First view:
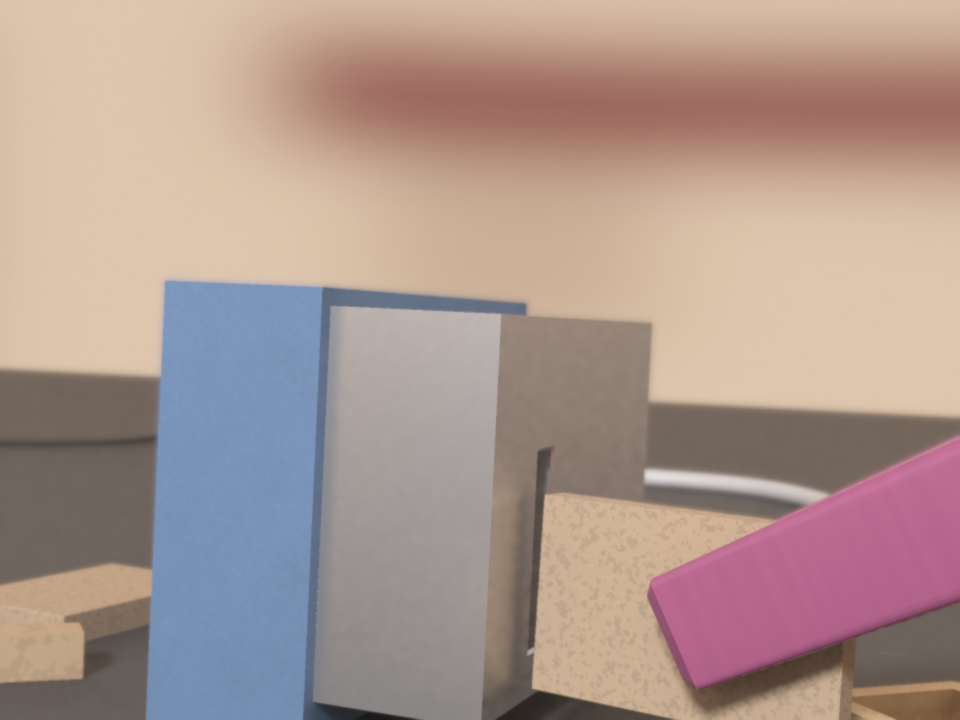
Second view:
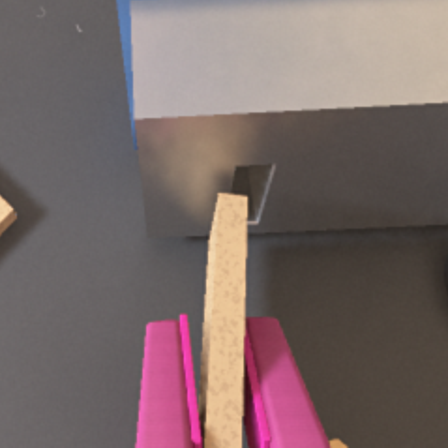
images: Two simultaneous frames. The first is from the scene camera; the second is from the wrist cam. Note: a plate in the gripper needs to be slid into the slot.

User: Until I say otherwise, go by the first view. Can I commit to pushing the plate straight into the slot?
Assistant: Not yet. Swing the plate's rear end 2 degrees up in the image and 10 degrees away from the camera, pivoting on its tip. Shift the plate 6 mm up in the image and 3 mm away from the camera. Then slide it straight in.
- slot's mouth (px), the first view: [541, 549]
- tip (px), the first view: [546, 589]
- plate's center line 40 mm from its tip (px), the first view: [814, 635]
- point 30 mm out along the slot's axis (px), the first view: [743, 571]
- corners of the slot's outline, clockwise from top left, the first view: [538, 451], [554, 448], [544, 643], [528, 652]
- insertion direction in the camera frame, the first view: [-0.93, -0.06, 0.37]
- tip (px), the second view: [226, 220]
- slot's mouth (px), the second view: [247, 197]
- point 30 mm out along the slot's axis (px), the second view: [276, 371]
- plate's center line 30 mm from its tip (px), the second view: [218, 392]
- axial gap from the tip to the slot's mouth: 3 mm
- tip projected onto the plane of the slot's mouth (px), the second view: [224, 208]
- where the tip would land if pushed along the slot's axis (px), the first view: [530, 587]
